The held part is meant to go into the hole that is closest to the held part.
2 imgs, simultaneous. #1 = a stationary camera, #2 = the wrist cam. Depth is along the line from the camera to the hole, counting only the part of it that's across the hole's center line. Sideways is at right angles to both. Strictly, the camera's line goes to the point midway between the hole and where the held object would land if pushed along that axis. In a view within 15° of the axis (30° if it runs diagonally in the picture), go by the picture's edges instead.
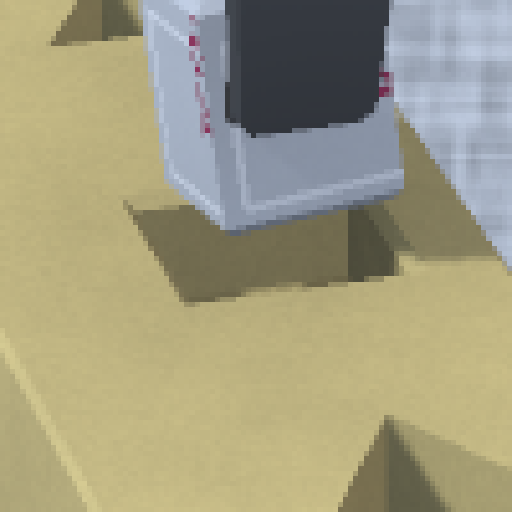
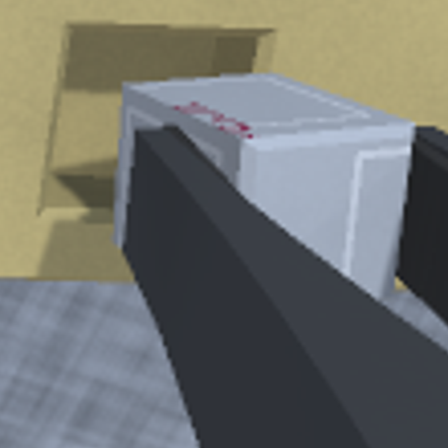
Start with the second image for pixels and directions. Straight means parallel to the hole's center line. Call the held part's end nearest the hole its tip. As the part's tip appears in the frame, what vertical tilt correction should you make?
Tip tilted up
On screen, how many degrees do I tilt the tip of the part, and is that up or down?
10°, up
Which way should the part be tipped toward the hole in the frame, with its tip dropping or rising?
rising
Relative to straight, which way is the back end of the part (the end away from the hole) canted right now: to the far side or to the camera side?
Far side
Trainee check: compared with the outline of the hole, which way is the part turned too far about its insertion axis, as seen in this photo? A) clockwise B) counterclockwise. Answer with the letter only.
B
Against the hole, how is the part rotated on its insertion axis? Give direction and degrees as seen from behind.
Anticlockwise 4°
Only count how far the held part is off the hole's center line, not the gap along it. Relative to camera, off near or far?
Far
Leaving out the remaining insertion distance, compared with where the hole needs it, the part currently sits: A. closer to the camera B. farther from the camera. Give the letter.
B
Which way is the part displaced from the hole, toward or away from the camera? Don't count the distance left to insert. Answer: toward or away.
away
